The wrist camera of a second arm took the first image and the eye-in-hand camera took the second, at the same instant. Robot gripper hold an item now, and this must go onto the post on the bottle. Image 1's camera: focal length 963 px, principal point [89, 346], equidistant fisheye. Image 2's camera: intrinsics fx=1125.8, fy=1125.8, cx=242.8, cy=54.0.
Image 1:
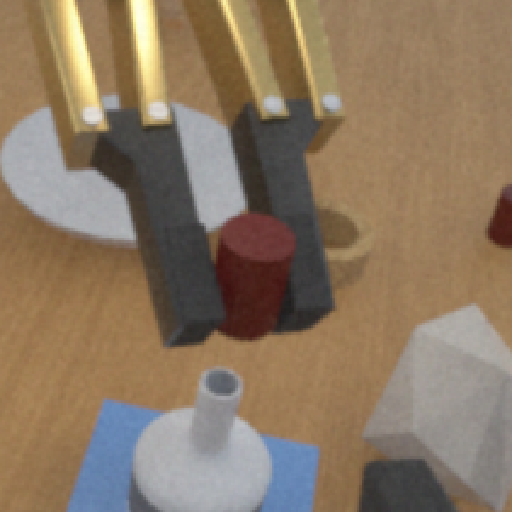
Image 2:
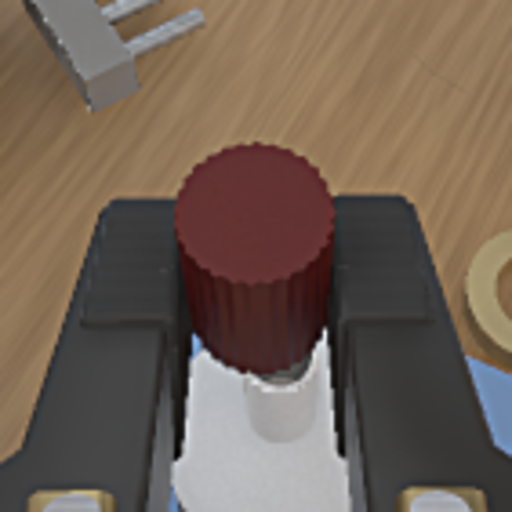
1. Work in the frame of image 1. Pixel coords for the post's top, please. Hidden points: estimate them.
[221, 382]
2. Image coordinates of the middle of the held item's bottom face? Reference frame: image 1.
[240, 316]
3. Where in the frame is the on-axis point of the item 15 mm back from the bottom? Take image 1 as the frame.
[252, 265]
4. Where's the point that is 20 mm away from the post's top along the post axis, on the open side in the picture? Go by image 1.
[235, 321]
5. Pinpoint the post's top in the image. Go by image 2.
[279, 355]
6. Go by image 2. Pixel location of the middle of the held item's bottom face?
[259, 308]
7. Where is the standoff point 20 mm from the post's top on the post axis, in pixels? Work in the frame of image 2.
[278, 288]
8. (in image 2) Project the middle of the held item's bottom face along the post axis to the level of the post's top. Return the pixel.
[263, 371]
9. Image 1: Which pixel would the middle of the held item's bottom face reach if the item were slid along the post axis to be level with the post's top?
[227, 375]
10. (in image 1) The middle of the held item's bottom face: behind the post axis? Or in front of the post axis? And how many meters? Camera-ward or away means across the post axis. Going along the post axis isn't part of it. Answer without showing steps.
0.003 m behind
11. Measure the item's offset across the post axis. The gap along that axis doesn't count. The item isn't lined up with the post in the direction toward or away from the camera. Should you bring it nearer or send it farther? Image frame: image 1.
Nearer
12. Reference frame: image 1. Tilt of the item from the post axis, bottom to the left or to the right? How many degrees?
0 degrees
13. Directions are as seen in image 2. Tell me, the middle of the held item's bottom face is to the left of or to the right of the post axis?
left
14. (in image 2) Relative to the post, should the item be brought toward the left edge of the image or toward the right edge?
It should be brought toward the right edge.
